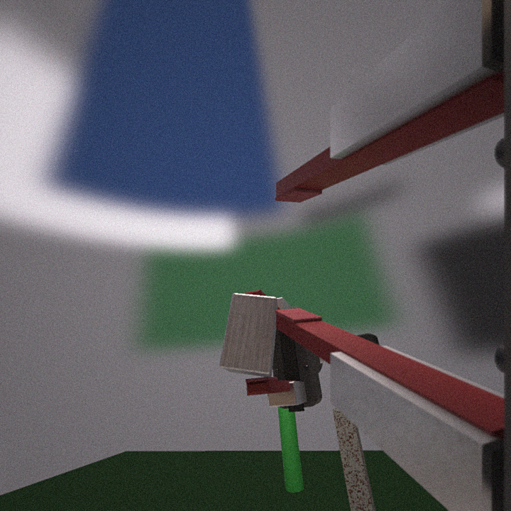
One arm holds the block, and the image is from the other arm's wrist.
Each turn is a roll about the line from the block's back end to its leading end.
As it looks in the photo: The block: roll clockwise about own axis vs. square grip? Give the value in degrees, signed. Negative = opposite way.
12

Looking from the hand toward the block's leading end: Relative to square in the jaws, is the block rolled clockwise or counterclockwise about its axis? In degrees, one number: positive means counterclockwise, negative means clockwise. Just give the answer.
12

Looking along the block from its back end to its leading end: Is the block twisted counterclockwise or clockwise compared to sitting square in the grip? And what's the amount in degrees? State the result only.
Counterclockwise, 12°
